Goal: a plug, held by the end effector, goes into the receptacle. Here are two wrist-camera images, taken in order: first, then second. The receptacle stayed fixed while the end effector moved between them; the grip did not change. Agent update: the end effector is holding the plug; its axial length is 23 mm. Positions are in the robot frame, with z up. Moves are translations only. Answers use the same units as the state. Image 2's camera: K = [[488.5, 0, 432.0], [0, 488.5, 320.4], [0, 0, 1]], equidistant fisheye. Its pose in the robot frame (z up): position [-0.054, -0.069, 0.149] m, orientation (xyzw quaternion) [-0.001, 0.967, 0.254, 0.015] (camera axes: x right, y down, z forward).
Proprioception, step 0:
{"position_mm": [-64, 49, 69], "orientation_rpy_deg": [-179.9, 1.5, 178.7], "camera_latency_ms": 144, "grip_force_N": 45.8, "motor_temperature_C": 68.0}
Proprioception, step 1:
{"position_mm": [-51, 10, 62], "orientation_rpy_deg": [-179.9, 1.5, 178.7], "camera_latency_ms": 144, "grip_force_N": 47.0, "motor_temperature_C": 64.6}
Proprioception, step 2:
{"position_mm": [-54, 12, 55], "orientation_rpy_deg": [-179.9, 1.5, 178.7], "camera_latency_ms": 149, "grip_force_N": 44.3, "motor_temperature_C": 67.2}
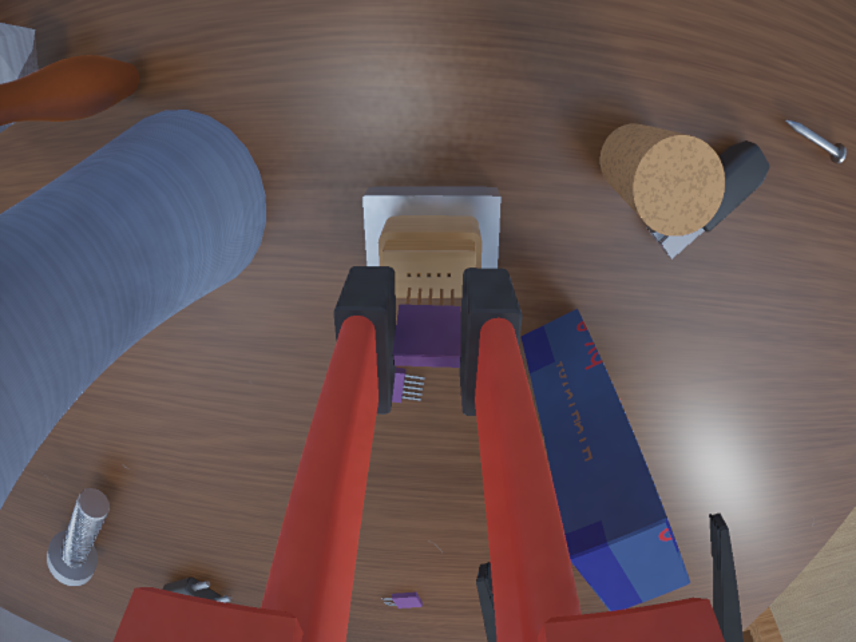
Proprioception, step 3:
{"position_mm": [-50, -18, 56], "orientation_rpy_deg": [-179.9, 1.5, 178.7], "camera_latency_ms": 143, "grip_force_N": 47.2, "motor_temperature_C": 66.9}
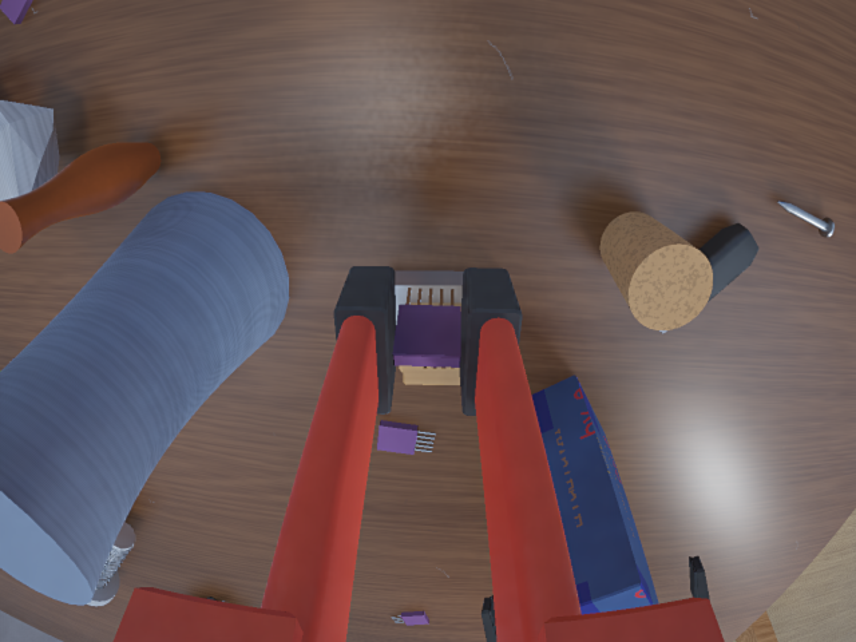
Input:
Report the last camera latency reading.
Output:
143 ms

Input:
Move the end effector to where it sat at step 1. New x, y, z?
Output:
[-51, 10, 62]
